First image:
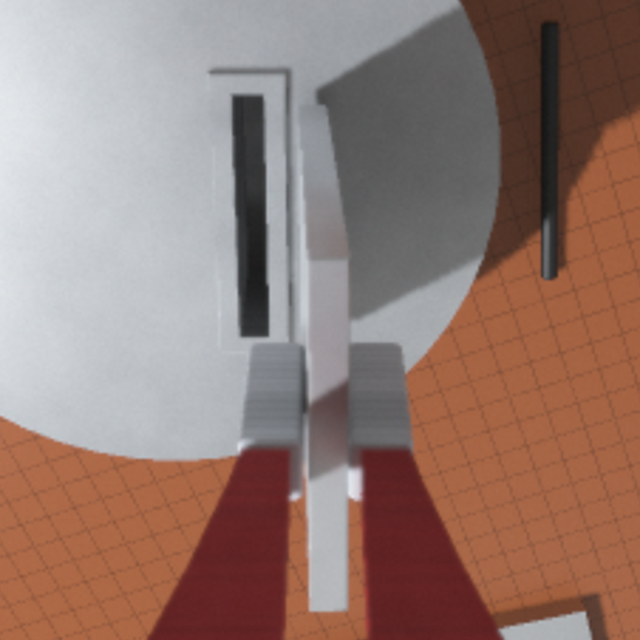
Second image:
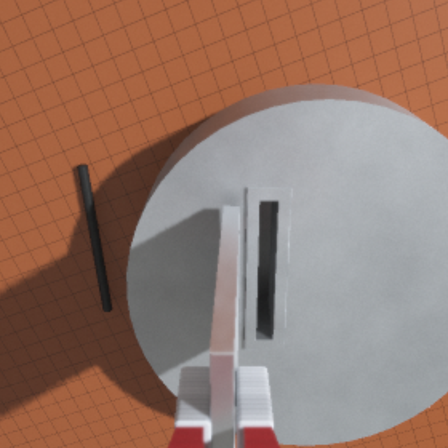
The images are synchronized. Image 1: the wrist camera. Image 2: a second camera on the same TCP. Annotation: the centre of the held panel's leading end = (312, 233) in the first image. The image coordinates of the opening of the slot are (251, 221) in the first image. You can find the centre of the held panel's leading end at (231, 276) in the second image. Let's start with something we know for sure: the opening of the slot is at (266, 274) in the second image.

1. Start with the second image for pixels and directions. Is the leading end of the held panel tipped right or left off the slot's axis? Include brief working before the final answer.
Leading end at (231, 276)
50 mm back along its center line: (226, 358)
If it were straight, that would be at (231, 347)
The difference has a component of 5.7 px left
At about 3.44 px/mm, that's 5.7 / 3.44 = 1.7 mm
Its rear end leans asin(1.7 / 50) = 2° that way, so its leading end points right
So: Right
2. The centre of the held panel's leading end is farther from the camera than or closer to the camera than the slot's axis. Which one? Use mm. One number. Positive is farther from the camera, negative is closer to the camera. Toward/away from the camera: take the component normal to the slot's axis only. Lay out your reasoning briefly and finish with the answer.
The second image: leading end at (231, 276), slot at (266, 274)
The first image: leading end at (312, 233), slot at (251, 221)
Let g be the gap along the axis, d the offset away from the second image's camera, and s the offset to the right in the second image
s ≈ -12.8 mm
In the second image it looks -0.8 mm out along the axis: 0.41 g + 0.91 d + 0.06 s = -0.8
In the first image it looks 0.7 mm out along the axis: 0.4 g - 0.89 d + 0.2 s = 0.7
Solving: g = 4.0 mm, d = -1.9 mm
So: -1.9
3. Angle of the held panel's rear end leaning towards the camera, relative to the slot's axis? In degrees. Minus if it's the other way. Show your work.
If it were straight, the held panel would be seen about 24° from end-on
It's seen about 29° from end-on
Its rear end leans 29 - 24 = 5° farther from the camera, so its leading end points closer to the camera
So: -5
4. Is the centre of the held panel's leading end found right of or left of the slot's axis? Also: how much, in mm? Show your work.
Leading end at (231, 276), slot at (266, 274)
Gap along the axis ≈ 4.1 mm
Pushed straight in, it lands at (231, 272)
Its miss has a component of 35.1 px left
Scale that way ≈ 2.74 px/mm
Offset = 35.1 / 2.74 = 12.8 mm
So: 12.8 mm left
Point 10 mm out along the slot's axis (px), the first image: (248, 241)
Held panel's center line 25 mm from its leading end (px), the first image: (316, 278)
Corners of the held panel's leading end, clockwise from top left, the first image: (298, 104), (325, 104), (326, 351), (300, 352)
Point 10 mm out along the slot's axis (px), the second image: (268, 285)
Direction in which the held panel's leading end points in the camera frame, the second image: [0.04, -0.51, 0.86]
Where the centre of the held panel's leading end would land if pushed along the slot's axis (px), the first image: (312, 225)
